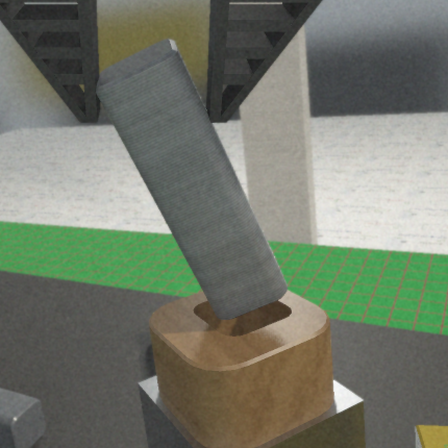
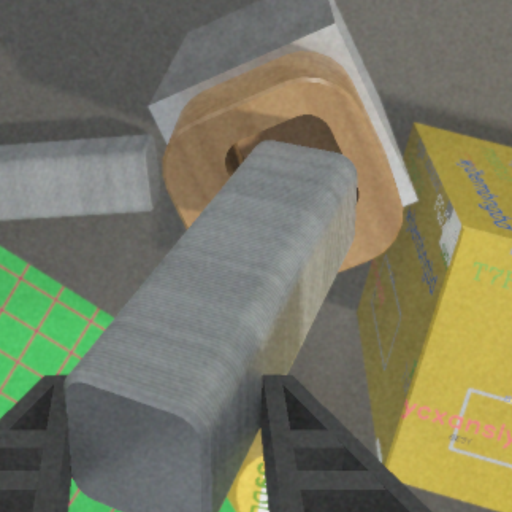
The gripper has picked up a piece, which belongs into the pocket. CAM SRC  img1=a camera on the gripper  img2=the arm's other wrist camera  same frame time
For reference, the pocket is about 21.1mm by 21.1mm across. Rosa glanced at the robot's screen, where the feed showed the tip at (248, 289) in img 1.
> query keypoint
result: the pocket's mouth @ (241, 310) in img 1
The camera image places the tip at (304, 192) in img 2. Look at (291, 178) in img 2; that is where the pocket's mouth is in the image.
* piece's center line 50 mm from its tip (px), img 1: (165, 123)
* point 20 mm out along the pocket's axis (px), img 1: (234, 239)
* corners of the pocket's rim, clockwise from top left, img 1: (186, 308), (251, 284), (299, 312), (230, 340)
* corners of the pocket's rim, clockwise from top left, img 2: (216, 150), (319, 106), (367, 206), (264, 247)
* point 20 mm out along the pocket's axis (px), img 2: (292, 222)
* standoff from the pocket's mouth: 6 mm
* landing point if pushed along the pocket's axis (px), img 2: (303, 180)
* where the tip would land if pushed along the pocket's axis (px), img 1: (250, 309)

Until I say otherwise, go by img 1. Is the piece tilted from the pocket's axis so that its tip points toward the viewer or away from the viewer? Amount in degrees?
away, 10°

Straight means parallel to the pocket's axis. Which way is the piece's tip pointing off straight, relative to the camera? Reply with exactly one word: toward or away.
away

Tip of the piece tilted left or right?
Right

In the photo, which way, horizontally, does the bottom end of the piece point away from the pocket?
Right

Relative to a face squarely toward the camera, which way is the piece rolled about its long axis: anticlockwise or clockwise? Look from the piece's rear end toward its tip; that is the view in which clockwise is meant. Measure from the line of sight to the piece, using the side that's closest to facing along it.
clockwise

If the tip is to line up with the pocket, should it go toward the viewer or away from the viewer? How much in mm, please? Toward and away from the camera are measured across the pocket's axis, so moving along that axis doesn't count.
0 mm

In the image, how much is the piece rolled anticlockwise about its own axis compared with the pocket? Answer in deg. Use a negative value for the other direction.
-27

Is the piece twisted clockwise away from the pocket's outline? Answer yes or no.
Yes

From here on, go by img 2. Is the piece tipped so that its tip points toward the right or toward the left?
Its tip points toward the right.

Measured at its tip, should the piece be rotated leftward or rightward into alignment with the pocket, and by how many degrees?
Leftward, 19°
